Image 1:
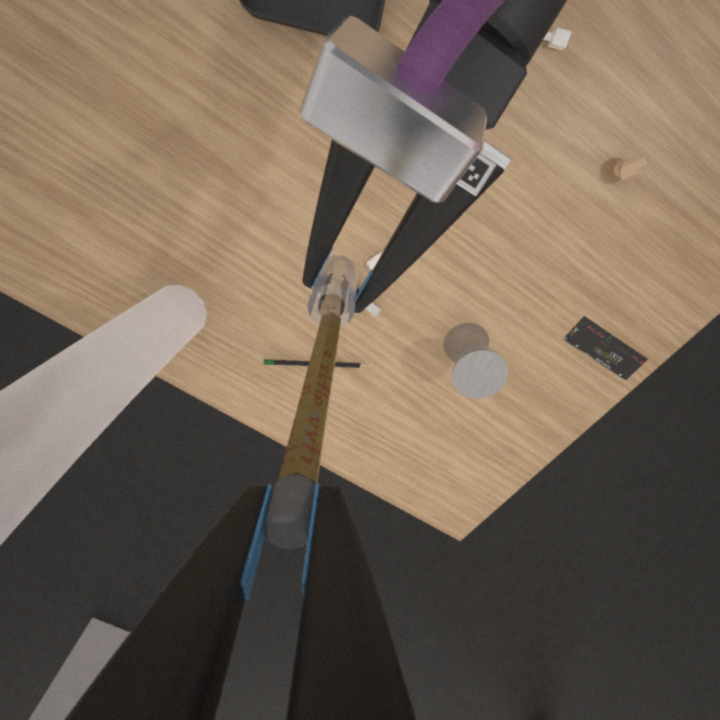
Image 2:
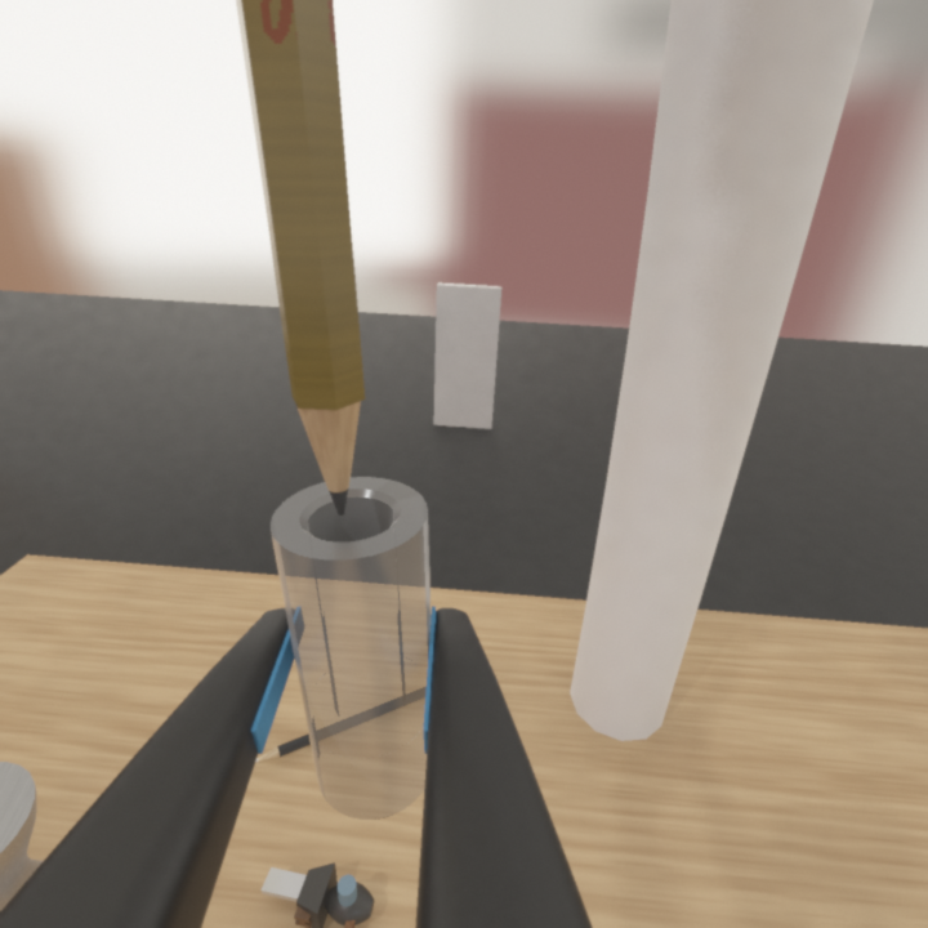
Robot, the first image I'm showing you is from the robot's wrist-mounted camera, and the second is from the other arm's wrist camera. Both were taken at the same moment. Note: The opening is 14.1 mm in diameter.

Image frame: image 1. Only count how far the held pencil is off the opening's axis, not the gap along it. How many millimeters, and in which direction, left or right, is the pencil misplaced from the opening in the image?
1.5 mm, right
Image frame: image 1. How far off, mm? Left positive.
-1.5 mm
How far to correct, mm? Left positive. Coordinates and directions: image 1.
1.5 mm
